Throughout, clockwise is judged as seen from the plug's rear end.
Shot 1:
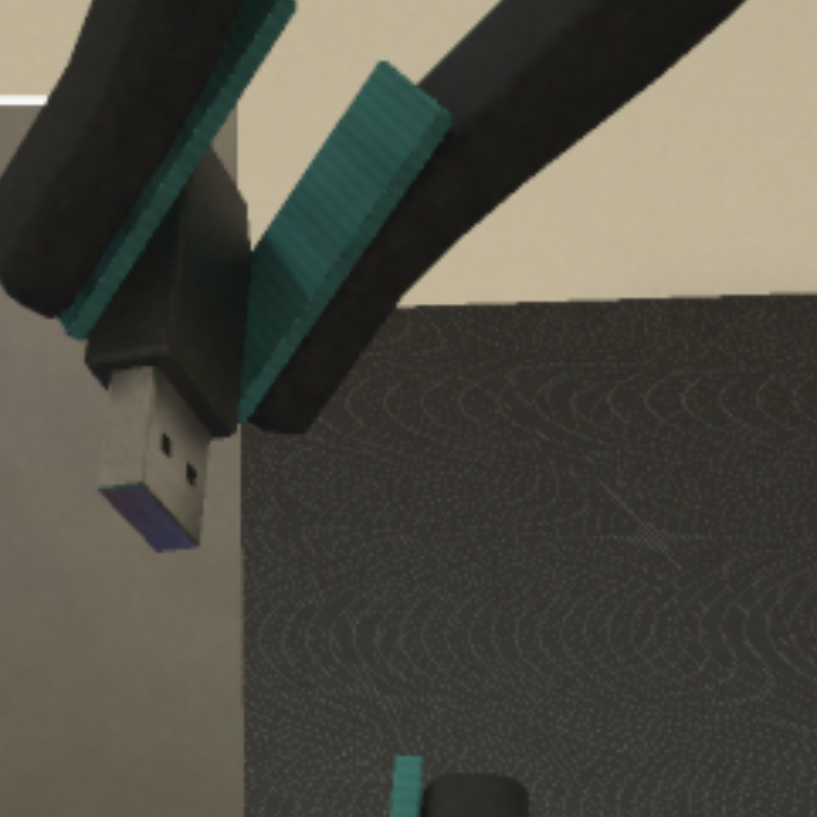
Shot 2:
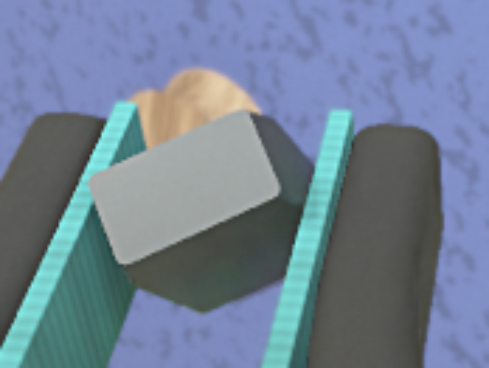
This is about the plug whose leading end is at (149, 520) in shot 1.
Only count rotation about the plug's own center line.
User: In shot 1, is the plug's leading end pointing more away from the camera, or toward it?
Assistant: toward

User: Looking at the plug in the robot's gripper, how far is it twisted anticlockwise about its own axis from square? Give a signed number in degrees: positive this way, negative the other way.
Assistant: 28

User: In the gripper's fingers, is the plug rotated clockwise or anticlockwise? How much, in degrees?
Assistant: anticlockwise, 28°
